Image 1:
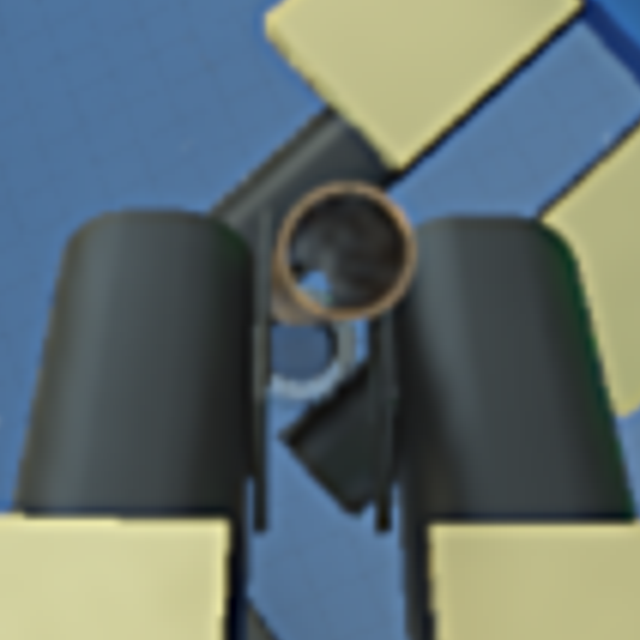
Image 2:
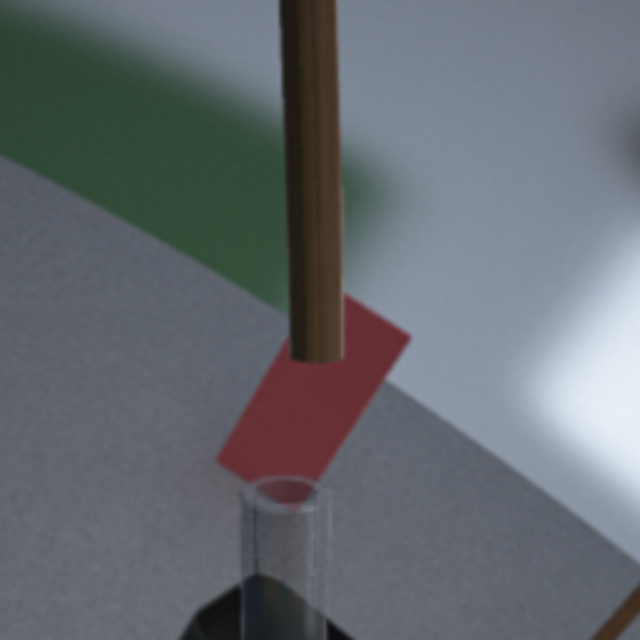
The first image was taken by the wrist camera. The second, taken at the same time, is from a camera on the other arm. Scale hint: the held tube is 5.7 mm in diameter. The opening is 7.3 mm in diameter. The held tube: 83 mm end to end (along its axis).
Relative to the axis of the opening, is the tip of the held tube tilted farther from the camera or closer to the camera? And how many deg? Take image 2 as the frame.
Closer, 0.6°
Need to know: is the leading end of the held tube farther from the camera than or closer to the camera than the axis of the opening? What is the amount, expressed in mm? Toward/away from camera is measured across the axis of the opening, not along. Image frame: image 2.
Closer, 2 mm
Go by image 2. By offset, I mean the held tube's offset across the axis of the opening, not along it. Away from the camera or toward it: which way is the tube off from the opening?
toward
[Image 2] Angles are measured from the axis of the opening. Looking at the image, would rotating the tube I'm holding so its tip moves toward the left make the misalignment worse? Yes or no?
No
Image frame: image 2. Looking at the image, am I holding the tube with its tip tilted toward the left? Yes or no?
No
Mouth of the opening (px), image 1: (299, 343)
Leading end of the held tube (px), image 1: (299, 292)
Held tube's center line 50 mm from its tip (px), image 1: (319, 275)
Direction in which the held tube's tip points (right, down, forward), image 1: [-0.04, 0.15, 0.99]
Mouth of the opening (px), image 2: (285, 491)
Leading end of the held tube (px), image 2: (316, 357)
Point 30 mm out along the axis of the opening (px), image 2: (288, 232)
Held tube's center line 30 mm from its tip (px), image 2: (310, 77)
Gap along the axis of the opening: 17 mm
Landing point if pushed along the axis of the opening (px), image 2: (313, 499)
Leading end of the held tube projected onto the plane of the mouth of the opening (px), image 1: (297, 302)
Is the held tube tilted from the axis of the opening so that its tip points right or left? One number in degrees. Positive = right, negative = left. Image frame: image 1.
-0.7
